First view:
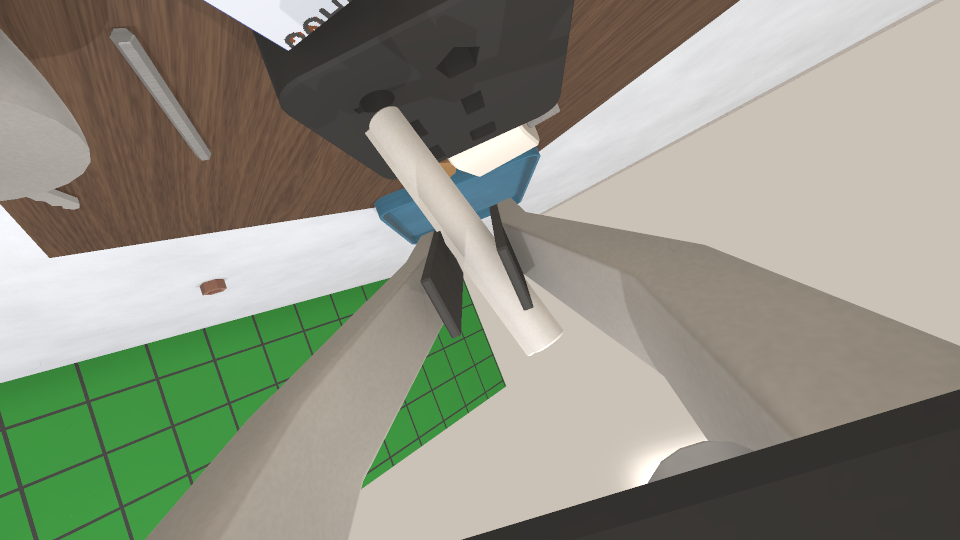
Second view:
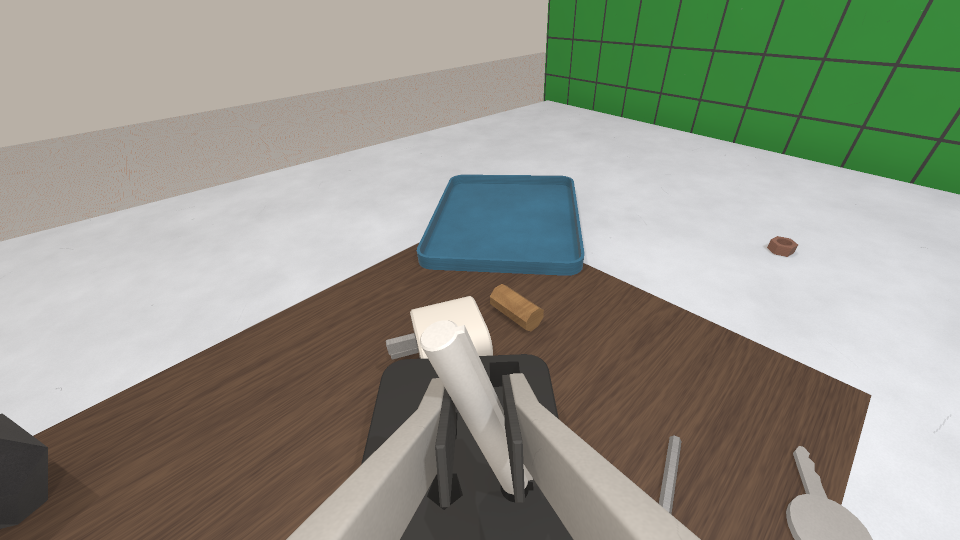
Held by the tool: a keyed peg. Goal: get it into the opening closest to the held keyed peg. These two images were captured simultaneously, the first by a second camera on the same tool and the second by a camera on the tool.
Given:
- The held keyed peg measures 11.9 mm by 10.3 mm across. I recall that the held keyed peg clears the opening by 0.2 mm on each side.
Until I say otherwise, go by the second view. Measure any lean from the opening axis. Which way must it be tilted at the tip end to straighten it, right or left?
left
